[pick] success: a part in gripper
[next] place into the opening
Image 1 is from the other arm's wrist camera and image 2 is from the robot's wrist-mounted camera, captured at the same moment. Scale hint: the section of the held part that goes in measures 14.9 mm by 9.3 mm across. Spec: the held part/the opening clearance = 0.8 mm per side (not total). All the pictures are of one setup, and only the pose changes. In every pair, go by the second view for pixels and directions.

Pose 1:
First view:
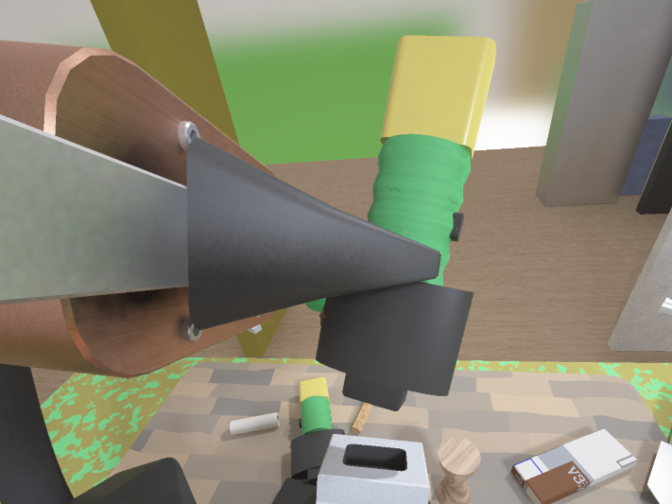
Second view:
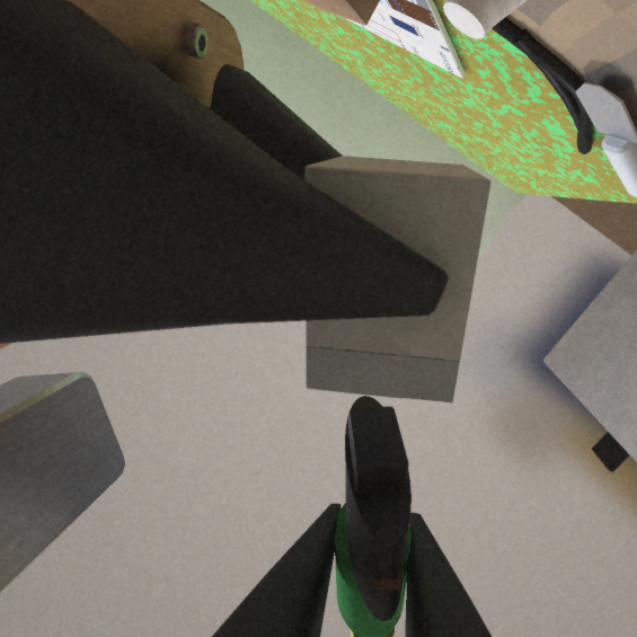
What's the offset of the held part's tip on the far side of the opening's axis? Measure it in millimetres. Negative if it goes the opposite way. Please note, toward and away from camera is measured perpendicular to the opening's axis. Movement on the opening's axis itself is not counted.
-2

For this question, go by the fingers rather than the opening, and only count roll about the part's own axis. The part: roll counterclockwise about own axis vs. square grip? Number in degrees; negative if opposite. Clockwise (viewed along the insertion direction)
-14

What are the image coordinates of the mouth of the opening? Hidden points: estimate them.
(384, 353)

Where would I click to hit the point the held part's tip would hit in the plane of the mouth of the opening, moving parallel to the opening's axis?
(383, 357)

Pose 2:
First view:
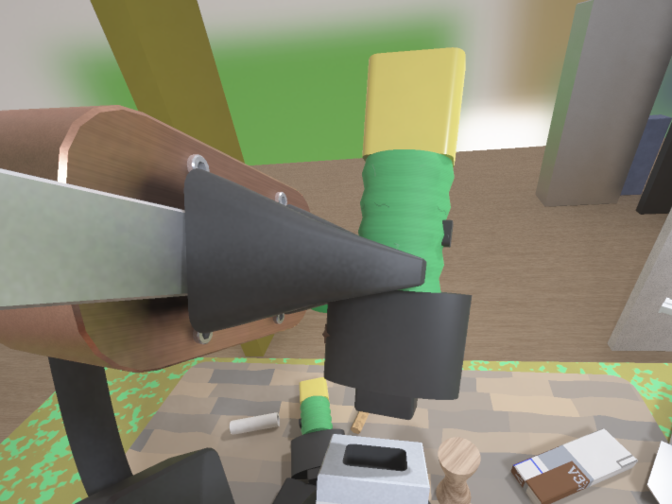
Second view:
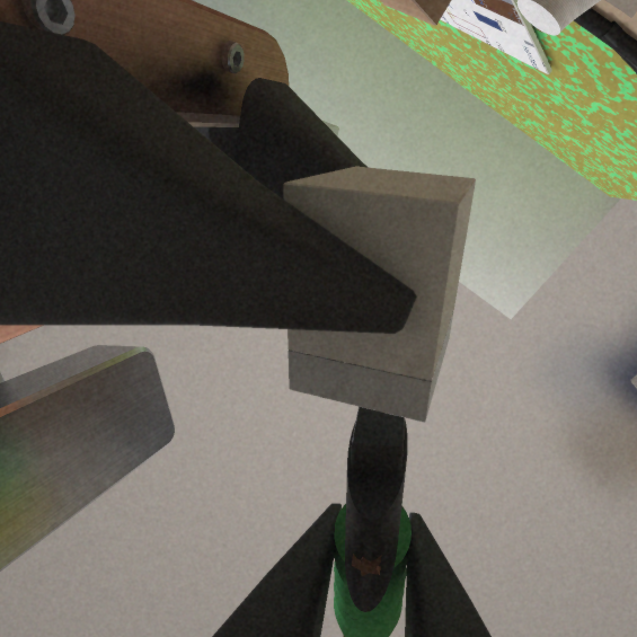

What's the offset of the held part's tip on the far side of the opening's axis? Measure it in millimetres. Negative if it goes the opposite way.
1

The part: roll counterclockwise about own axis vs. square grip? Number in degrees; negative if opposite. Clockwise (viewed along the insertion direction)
0

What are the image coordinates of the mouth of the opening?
(379, 362)

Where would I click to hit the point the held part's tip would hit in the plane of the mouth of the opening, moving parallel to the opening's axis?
(385, 359)

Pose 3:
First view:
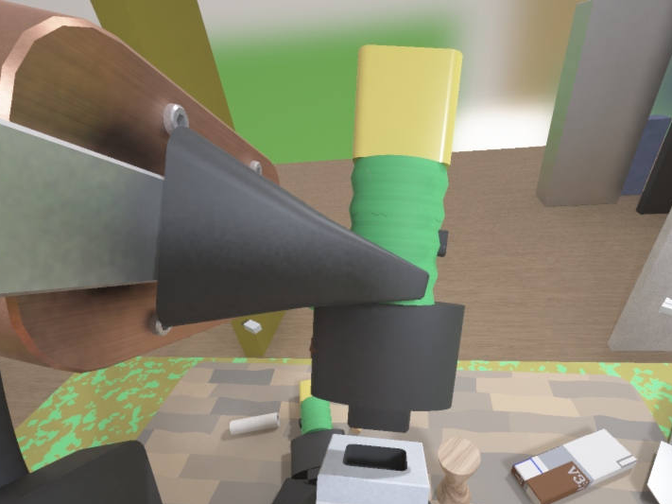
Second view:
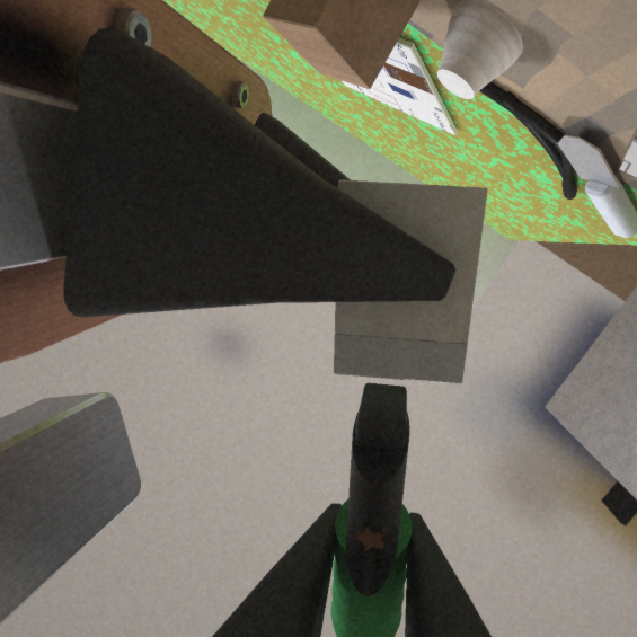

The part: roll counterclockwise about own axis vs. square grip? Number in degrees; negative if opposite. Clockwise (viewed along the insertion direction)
0

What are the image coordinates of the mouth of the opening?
(398, 350)

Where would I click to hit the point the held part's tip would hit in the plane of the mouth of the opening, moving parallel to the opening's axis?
(387, 349)
